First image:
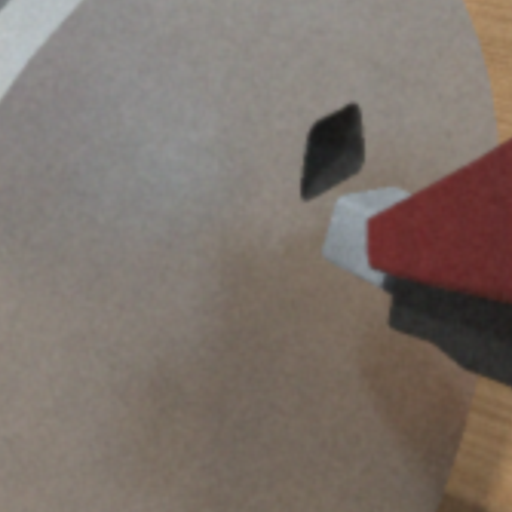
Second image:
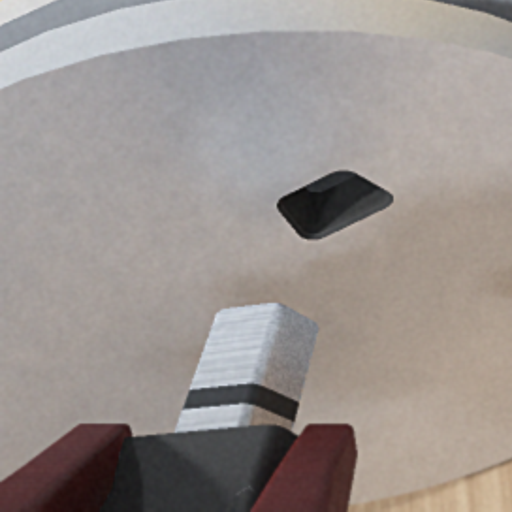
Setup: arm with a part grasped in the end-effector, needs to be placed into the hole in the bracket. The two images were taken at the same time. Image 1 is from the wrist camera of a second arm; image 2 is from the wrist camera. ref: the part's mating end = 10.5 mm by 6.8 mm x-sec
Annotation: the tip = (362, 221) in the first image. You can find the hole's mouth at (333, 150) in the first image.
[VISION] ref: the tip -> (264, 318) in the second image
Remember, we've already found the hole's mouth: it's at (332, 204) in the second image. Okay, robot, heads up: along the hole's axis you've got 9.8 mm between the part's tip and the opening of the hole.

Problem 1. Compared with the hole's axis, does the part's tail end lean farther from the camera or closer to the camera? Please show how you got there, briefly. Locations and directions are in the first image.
If it were straight, the part would be seen about 61° from end-on
It's seen about 49° from end-on
Its tail end leans 61 - 49 = 12° closer to the camera, so its tip points farther from the camera
Final answer: closer
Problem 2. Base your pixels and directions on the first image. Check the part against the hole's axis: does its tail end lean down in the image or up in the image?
down
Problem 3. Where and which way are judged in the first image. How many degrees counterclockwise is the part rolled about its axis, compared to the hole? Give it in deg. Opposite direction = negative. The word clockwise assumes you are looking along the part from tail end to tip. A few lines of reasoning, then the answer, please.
Across its tip, its midline runs from (358, 250) to (366, 191)
Matched to the hole, that would run from (361, 249) to (363, 191)
So it's rolled about 8° clockwise
Final answer: -8
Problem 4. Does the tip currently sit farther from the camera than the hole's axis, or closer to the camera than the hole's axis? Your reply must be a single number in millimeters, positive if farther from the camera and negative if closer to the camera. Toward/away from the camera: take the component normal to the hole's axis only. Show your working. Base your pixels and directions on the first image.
The first image: tip at (362, 221), hole at (333, 150)
The second image: tip at (264, 318), hole at (332, 204)
Let g be the gap along the axis, d the offset away from the first image's camera, and s the offset downward in the first image
s ≈ 6.3 mm
In the first image it looks 4.6 mm out along the axis: 0.86 g + 0.5 d - 0.01 s = 4.6
In the second image it looks -6.6 mm across the axis (right is positive): 0.99 d + 0.16 s = -6.6
Solving: g = 9.9 mm, d = -7.7 mm
Final answer: -7.7
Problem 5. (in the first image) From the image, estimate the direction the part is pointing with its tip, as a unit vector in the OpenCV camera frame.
[-0.48, -0.27, 0.84]
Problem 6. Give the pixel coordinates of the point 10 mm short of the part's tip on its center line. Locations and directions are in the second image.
(235, 412)
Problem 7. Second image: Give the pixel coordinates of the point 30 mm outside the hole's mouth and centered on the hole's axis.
(321, 466)
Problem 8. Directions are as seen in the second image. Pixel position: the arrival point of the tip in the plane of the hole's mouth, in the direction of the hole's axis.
(272, 246)
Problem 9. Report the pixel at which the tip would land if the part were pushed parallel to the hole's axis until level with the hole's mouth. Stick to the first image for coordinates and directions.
(280, 196)
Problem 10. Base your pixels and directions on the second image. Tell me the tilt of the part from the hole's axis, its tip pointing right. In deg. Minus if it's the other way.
11
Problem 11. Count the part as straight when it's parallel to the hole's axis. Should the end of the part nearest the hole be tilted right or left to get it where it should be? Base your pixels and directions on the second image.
left
